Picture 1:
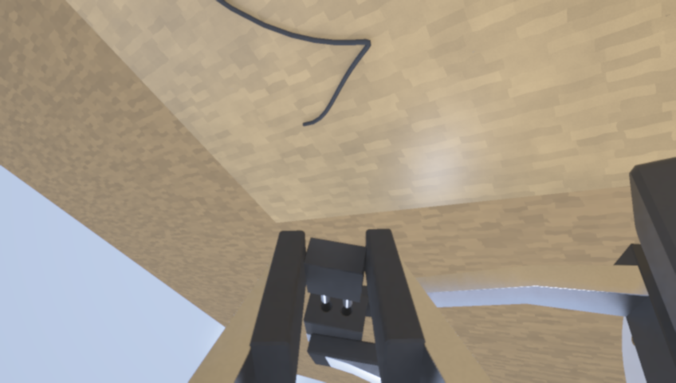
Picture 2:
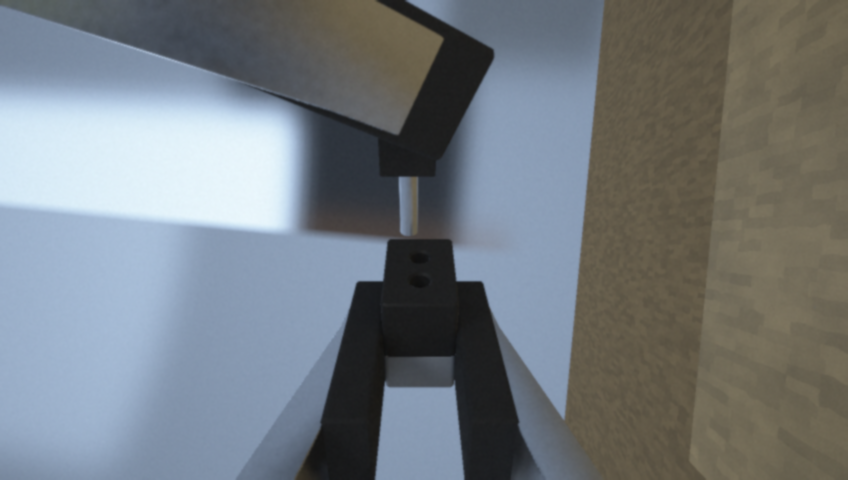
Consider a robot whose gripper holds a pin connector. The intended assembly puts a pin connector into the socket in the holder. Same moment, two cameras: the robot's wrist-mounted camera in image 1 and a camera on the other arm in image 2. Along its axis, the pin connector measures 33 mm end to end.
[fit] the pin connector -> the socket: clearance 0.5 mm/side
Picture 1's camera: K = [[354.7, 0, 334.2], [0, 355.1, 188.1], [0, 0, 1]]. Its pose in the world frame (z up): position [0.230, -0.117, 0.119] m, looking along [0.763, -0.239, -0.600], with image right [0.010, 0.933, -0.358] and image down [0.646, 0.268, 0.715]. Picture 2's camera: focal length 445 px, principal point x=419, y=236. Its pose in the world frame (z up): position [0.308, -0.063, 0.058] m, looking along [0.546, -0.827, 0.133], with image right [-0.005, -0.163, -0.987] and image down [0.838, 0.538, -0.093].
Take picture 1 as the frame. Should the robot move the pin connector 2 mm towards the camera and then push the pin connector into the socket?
No. That move goes the wrong way. Move the pin connector 2 mm away from the camera. Then guide it straight in.

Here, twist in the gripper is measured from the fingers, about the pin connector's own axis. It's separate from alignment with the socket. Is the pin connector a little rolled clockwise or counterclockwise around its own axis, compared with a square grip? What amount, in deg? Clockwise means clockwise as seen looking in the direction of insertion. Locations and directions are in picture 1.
clockwise, 13°
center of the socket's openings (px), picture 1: x=336, y=308
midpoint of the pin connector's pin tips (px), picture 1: x=336, y=301
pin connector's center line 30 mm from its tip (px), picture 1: x=335, y=259
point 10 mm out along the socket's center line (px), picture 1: x=336, y=297
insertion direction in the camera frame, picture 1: [0.01, 0.64, 0.77]
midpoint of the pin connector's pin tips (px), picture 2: x=409, y=220
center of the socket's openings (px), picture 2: x=419, y=267
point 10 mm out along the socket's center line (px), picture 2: x=419, y=227
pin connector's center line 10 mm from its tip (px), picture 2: x=409, y=173
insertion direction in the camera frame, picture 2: [0.00, 0.84, 0.55]
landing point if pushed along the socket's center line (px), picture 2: x=410, y=269
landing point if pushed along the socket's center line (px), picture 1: x=336, y=313

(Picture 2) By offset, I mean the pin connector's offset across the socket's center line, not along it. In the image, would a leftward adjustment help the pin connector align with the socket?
No

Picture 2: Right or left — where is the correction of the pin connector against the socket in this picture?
Right
